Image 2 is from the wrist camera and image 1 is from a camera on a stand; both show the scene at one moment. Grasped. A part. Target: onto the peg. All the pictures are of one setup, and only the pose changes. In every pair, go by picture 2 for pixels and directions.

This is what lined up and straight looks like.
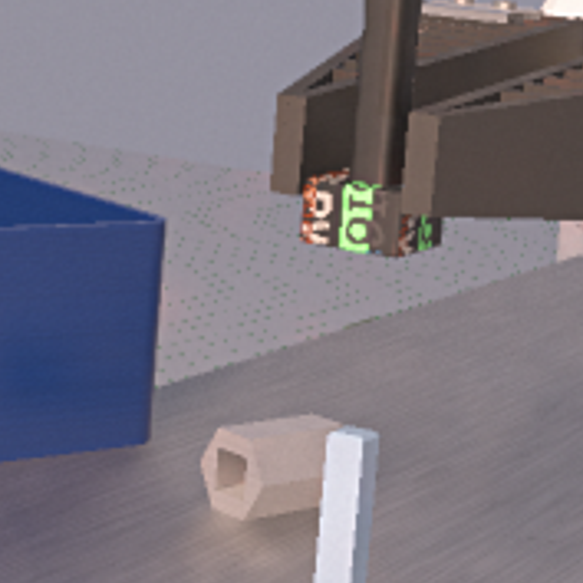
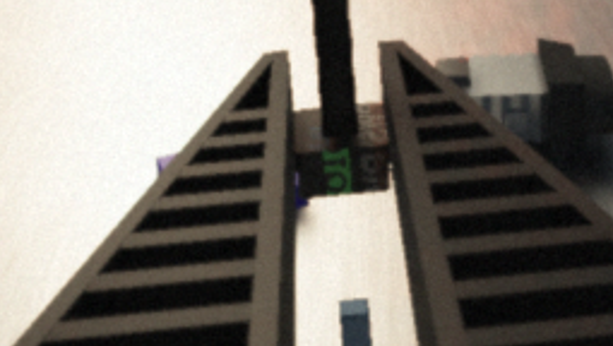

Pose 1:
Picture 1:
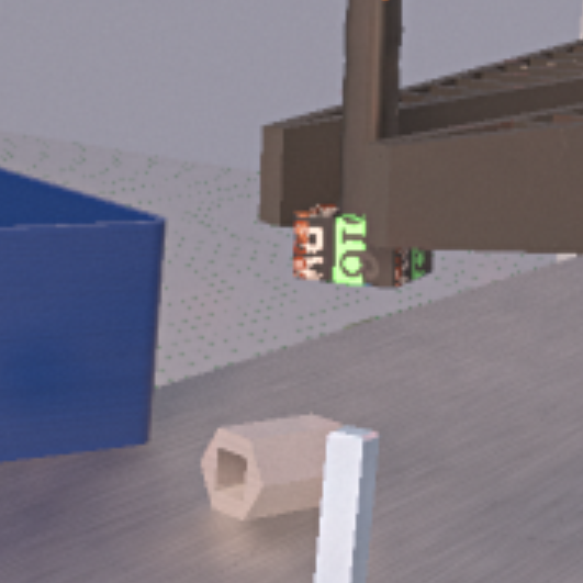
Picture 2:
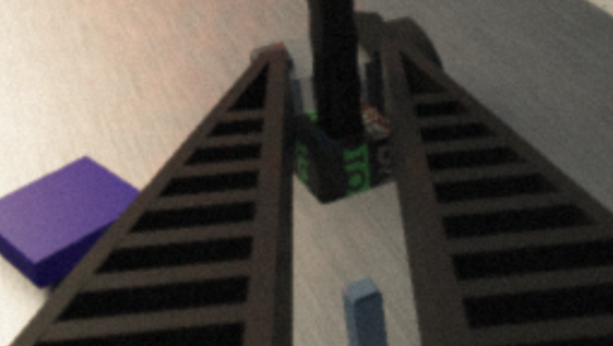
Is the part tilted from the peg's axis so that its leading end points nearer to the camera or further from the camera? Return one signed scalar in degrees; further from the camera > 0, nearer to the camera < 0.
-1.9

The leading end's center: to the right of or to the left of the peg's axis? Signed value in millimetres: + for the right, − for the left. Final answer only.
-0.6

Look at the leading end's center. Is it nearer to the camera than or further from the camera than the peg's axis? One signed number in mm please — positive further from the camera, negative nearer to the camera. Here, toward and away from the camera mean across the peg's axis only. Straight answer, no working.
1.5

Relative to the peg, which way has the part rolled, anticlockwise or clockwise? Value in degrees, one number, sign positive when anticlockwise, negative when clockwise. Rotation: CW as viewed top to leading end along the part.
3.2

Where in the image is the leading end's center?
[343, 172]

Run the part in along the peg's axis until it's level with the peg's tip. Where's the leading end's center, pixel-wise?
[357, 282]

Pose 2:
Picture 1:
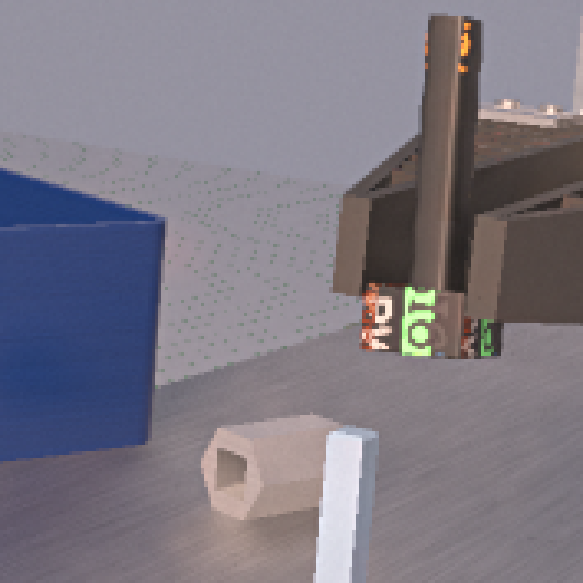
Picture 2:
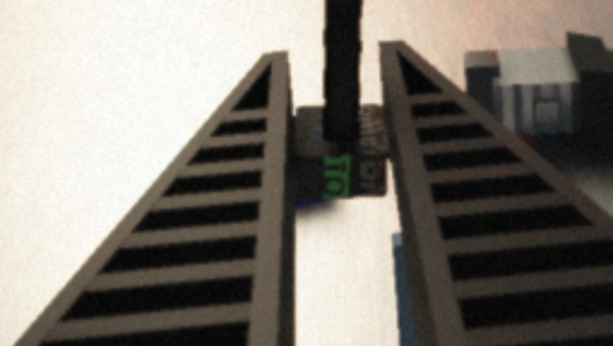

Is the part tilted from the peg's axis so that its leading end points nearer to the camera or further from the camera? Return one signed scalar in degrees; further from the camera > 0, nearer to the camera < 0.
7.9

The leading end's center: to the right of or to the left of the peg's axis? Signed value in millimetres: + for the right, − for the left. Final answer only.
-10.3

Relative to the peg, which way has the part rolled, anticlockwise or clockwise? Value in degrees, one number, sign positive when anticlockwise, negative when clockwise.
0.0

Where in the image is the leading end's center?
[340, 172]

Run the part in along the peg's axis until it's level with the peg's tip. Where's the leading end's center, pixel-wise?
[345, 241]

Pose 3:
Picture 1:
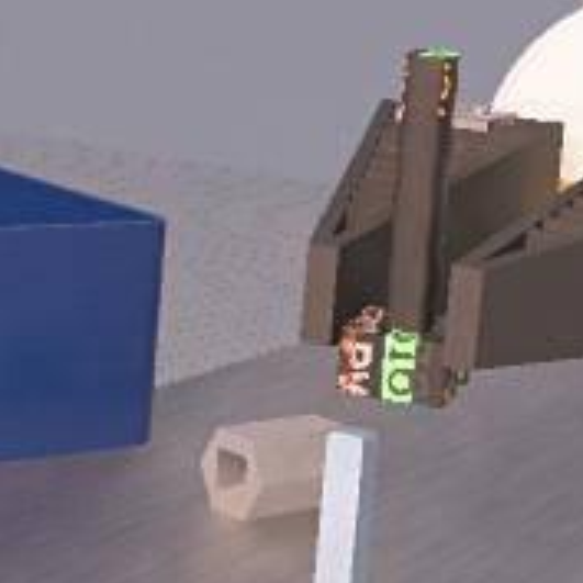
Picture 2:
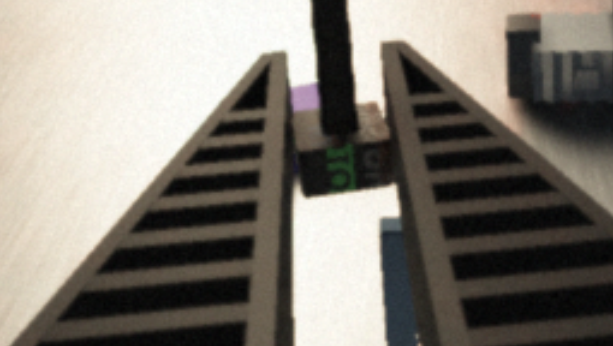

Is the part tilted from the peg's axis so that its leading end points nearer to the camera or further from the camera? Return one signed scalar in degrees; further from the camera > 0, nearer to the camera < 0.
-2.4

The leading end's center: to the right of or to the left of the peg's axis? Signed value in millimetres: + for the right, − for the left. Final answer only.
-7.6

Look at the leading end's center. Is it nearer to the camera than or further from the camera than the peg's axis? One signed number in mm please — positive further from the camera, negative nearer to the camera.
3.4

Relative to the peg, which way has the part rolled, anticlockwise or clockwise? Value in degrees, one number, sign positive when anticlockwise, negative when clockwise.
9.7

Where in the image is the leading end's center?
[343, 172]

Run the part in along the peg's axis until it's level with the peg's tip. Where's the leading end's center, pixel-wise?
[346, 215]

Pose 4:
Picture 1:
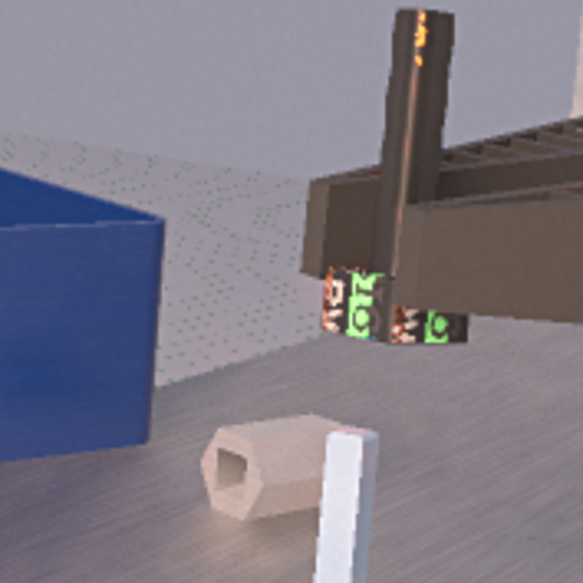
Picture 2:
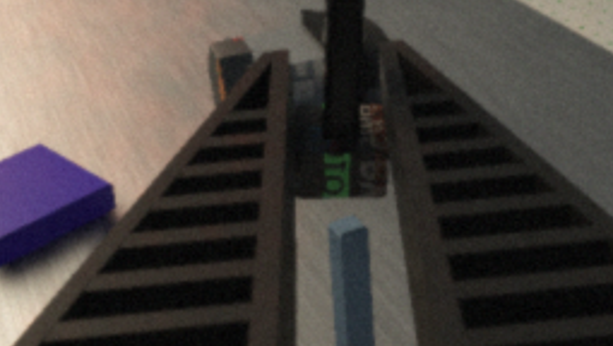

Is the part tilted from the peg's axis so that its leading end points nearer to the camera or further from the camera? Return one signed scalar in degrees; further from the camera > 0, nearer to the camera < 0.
4.6

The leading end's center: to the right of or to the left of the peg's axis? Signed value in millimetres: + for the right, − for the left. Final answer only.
-0.8

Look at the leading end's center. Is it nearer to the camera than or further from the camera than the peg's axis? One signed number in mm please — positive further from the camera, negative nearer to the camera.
-4.8

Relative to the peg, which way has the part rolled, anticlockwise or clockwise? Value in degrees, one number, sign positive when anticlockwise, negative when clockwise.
-23.5

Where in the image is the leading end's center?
[339, 172]

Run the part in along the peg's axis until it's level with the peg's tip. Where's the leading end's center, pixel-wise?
[343, 240]

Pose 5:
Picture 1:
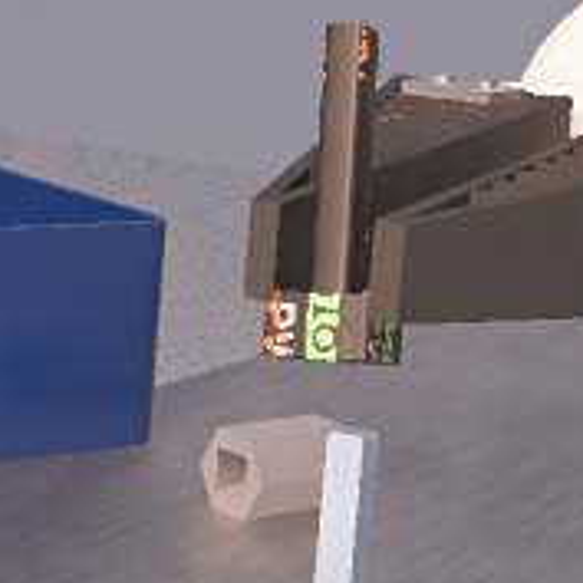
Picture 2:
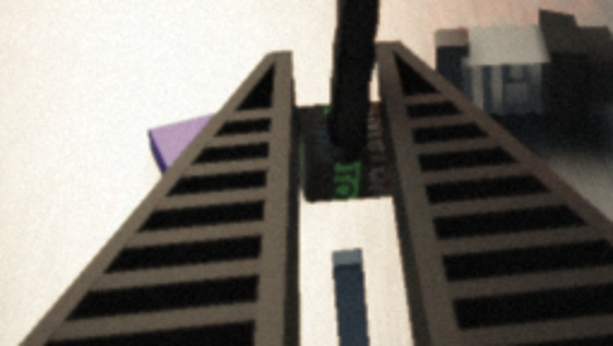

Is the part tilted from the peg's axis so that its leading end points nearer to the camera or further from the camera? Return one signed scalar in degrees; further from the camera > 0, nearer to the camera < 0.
12.3

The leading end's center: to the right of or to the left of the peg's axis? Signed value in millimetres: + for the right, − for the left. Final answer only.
0.4

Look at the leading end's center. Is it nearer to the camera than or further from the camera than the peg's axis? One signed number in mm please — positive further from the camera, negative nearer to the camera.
8.0

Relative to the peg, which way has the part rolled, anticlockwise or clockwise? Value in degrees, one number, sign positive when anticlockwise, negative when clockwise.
6.5

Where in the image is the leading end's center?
[343, 170]

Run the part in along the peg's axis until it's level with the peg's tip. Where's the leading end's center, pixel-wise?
[347, 227]
